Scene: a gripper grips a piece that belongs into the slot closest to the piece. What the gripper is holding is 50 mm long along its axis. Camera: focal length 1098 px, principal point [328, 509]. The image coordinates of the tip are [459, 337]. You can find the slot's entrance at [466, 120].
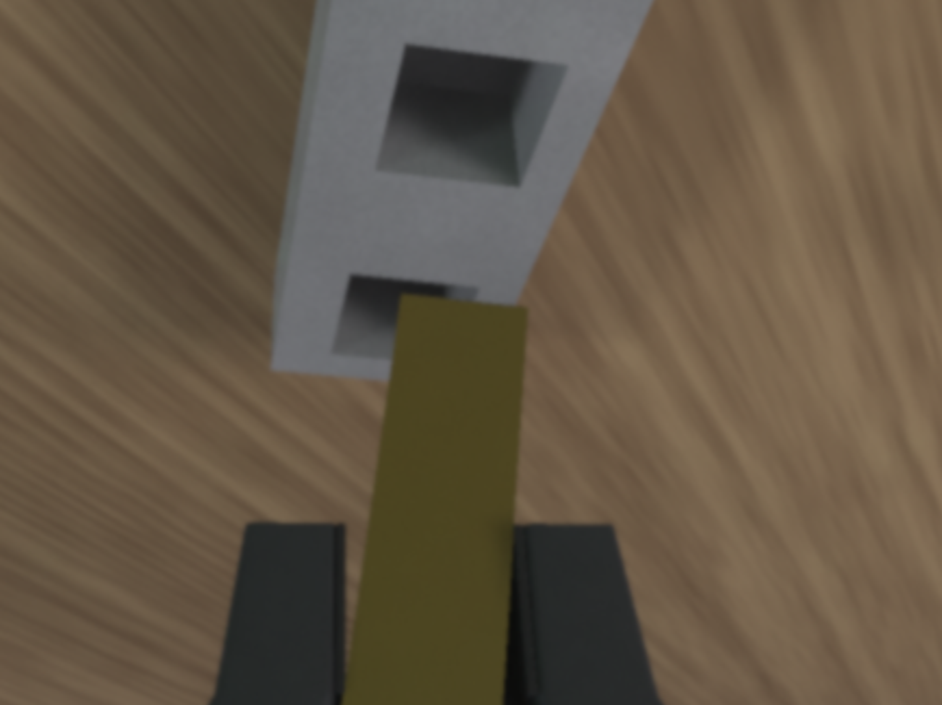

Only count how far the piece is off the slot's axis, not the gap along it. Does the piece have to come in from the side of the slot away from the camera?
Yes

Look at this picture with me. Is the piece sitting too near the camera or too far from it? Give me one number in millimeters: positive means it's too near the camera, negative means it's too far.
-10.5 mm

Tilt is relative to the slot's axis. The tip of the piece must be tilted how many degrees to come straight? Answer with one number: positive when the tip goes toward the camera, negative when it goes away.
+3°

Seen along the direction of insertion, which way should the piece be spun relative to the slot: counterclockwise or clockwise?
It should be spun clockwise.

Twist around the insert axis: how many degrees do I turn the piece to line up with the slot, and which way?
9°, clockwise

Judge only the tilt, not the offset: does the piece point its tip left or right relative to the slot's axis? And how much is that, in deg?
Right, 7 deg

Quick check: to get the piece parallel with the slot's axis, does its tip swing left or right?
Left

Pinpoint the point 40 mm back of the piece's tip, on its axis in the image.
[425, 652]

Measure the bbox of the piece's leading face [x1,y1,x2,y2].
[401, 294, 521, 376]

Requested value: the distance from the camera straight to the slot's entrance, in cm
13.9 cm

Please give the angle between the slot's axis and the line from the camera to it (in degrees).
42 deg

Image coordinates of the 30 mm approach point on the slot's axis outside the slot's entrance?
[481, 321]

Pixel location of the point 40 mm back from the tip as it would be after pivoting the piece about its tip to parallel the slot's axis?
[478, 660]

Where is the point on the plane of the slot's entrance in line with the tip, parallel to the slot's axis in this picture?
[449, 188]

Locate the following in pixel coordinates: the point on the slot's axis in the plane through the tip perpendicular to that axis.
[478, 275]
